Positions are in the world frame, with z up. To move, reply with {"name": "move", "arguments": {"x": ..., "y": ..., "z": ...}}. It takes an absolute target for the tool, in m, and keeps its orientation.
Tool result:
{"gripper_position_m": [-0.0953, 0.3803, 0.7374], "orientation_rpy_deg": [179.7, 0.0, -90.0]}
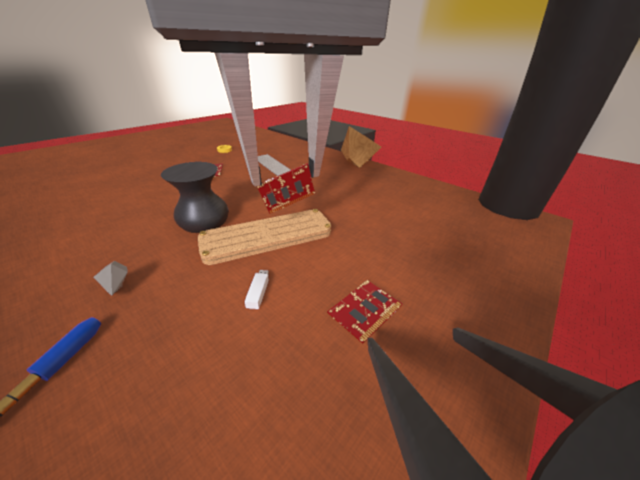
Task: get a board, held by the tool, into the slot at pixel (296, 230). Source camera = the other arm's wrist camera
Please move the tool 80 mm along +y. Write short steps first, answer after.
Now at [-0.0953, 0.3803, 0.7374]
Move by [0.0000, 0.0800, 0.0000]
x: -0.0953 + 0.0000 = -0.0953
y: 0.3803 + 0.0800 = 0.4603
z: 0.7374 + 0.0000 = 0.7374
Final answer: {"name": "move", "arguments": {"x": -0.0953, "y": 0.4603, "z": 0.7374}}
